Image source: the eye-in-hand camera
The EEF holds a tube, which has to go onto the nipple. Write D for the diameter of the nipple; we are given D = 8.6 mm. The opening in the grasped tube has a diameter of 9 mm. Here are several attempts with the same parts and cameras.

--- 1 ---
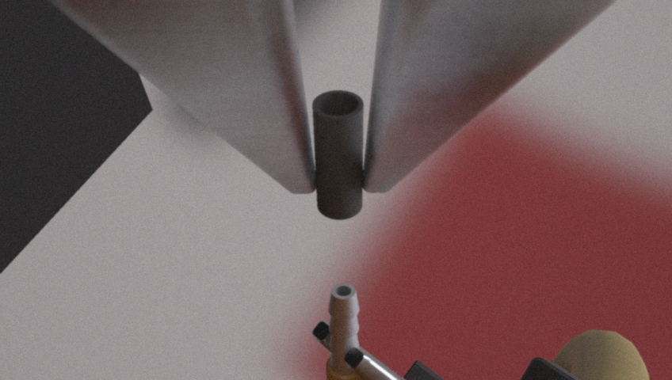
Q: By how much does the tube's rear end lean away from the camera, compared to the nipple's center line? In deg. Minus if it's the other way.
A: -9
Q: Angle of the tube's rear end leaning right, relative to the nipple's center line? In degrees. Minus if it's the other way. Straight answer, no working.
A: 0
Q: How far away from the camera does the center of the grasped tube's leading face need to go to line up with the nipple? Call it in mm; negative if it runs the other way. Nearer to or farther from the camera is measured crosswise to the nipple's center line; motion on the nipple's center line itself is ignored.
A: +3.0
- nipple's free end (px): [343, 290]

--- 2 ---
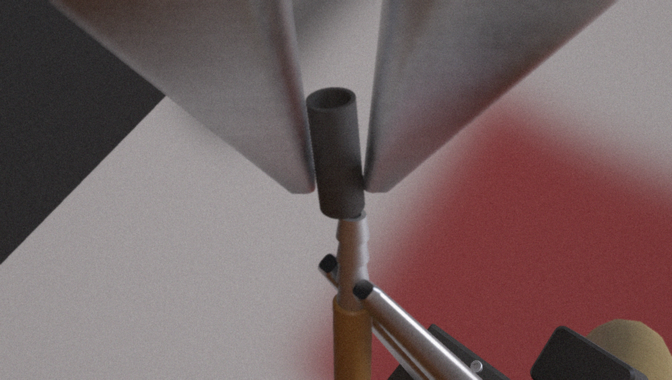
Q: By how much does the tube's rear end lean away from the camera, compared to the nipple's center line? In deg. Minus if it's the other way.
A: -4
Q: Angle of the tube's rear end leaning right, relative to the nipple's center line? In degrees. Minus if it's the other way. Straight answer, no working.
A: -5
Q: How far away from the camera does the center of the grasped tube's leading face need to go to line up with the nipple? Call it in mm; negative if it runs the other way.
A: 0.0
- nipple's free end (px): [352, 214]

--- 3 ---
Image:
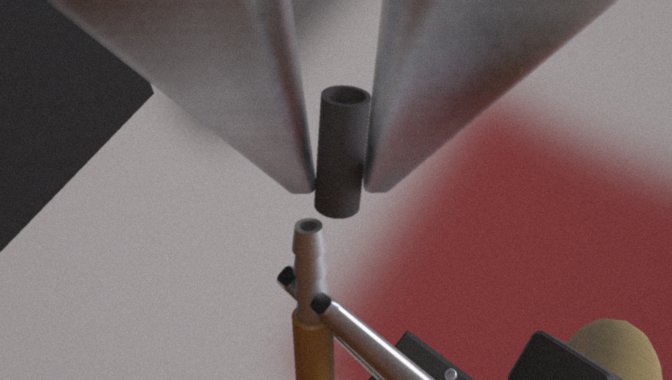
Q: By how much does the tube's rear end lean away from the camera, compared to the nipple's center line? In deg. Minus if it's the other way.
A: -1
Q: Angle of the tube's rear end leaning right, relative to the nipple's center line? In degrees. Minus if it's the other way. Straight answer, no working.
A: +5
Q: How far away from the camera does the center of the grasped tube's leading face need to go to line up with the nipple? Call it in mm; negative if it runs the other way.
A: -5.9
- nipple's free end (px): [308, 225]

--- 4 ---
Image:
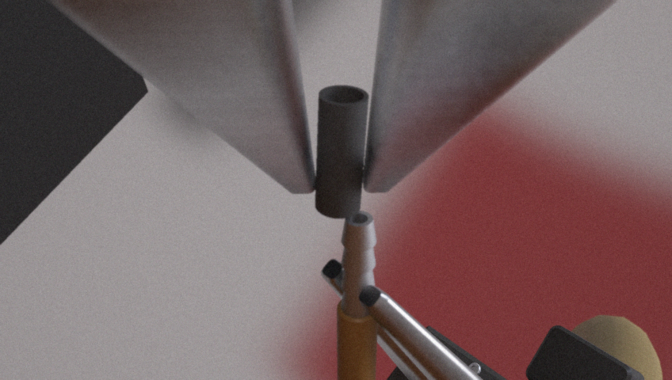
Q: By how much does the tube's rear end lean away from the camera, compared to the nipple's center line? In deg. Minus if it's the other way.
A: 0
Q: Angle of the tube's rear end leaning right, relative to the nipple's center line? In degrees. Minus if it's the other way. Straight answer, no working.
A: +3
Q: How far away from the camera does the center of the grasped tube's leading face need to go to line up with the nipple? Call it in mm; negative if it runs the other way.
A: -4.4
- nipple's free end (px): [359, 218]

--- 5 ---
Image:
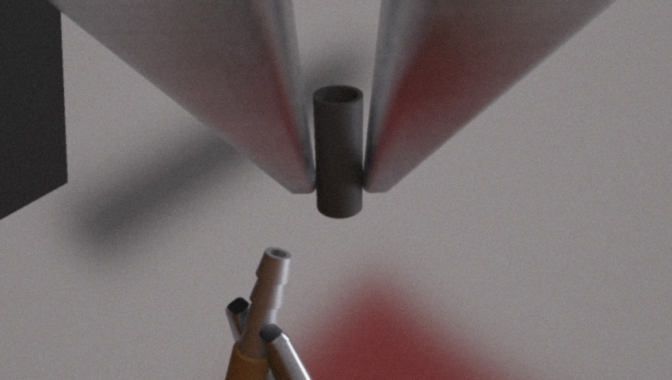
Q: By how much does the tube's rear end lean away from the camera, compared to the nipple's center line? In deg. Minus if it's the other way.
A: -15
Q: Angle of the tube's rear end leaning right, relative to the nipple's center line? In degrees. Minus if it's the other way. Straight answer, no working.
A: -14
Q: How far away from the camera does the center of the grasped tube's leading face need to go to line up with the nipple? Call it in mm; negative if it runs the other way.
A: -1.8
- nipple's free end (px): [278, 253]

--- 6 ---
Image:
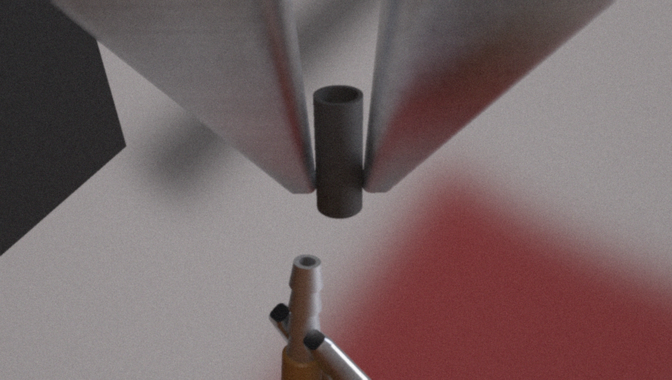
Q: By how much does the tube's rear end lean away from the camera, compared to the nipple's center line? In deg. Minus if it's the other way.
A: -6
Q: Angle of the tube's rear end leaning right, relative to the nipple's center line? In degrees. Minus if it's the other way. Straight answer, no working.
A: -4
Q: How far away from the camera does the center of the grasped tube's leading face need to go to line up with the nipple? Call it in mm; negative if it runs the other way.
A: -5.8
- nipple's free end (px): [307, 261]
